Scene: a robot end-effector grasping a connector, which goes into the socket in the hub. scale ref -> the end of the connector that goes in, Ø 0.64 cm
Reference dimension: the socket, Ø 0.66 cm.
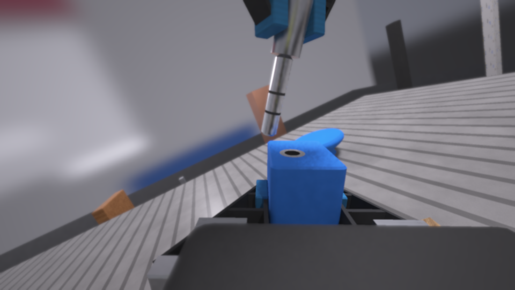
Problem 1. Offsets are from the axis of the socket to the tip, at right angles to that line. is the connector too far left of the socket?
yes
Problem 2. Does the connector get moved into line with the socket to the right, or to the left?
right
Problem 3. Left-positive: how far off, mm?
10.3 mm
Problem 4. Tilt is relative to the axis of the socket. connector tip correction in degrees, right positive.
11
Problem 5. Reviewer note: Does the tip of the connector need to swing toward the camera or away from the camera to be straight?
The tip needs to swing 4° toward the camera.
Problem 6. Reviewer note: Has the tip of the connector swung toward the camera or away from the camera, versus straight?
The tip has swung 4° away from the camera.
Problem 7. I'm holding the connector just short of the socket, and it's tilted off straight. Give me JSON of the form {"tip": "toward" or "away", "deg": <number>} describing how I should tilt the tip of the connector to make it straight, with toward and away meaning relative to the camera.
{"tip": "toward", "deg": 4}
